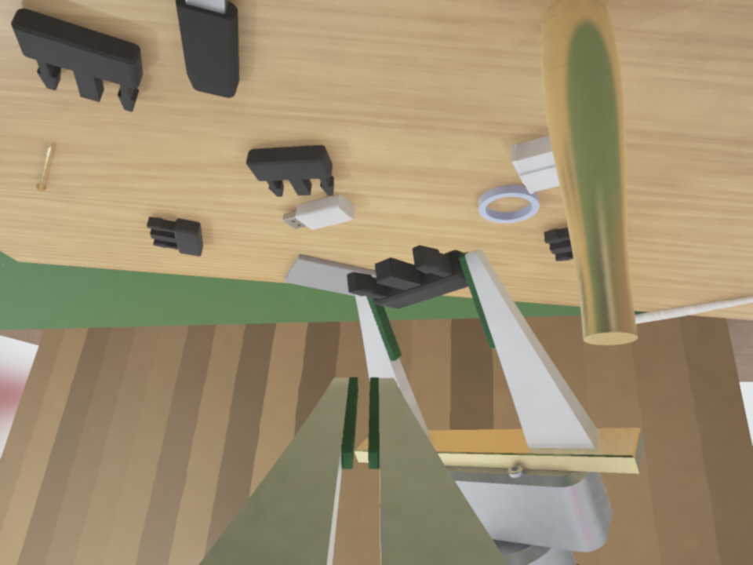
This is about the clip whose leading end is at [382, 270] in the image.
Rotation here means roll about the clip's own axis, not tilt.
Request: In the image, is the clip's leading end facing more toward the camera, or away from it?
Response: Toward
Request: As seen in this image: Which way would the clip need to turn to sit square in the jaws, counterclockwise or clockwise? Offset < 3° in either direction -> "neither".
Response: Clockwise
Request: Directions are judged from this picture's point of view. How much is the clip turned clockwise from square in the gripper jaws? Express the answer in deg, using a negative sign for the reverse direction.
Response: -5
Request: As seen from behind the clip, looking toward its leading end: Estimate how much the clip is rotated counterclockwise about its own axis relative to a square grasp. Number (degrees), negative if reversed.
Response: -5
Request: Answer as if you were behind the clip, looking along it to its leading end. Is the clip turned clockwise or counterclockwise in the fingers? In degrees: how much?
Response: Clockwise, 5°
